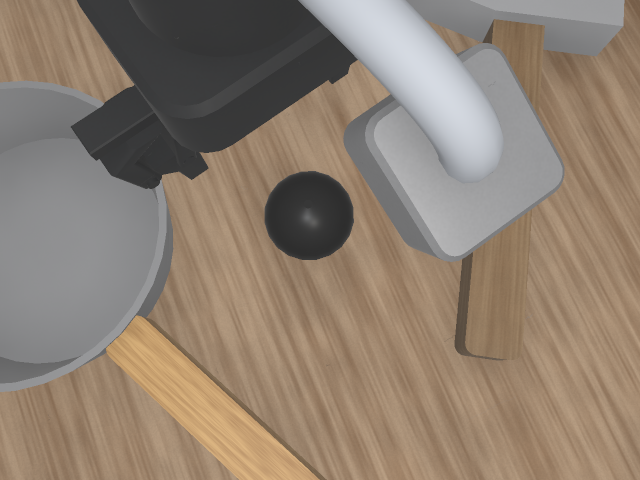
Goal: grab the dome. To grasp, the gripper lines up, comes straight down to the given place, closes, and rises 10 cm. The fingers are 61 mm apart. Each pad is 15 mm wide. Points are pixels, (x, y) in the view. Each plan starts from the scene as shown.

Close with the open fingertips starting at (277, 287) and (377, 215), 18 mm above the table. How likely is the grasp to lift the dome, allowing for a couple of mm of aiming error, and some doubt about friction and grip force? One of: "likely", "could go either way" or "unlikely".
unlikely

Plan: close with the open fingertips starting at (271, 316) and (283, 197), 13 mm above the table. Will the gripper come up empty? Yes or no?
Yes
